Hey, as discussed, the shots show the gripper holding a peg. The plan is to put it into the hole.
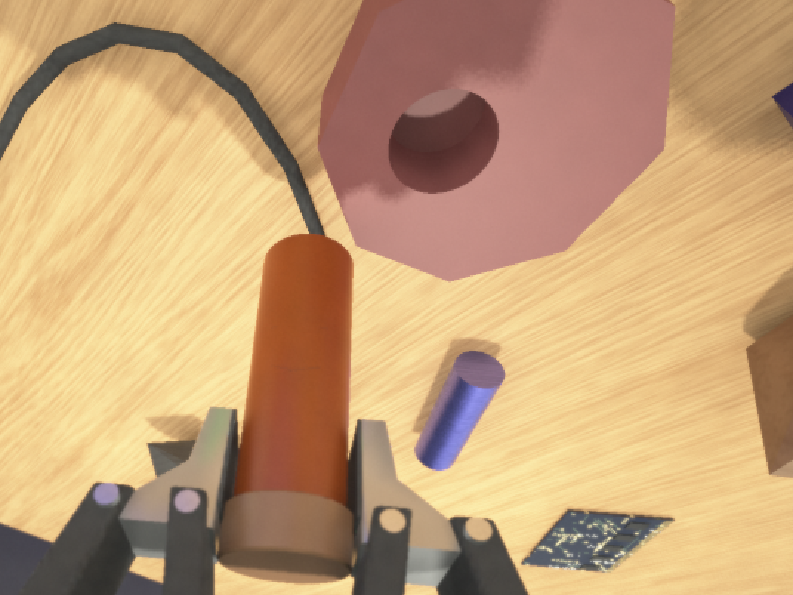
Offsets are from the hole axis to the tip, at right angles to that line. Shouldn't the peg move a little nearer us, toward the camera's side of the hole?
Yes
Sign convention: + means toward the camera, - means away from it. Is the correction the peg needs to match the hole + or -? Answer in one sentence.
The correction is +.
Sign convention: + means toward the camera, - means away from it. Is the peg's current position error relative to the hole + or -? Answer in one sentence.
The error is -.
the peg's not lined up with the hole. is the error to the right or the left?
to the left
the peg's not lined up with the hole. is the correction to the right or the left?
to the right
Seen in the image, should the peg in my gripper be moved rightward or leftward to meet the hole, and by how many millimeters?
Rightward, 32.5 mm
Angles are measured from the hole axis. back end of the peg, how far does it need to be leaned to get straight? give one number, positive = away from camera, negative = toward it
-8.4°
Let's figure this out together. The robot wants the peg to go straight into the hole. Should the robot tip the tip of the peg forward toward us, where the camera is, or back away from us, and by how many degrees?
Back away from us, 8.4 degrees.
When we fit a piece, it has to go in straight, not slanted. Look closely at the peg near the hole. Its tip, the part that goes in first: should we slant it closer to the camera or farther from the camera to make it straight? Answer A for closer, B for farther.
B
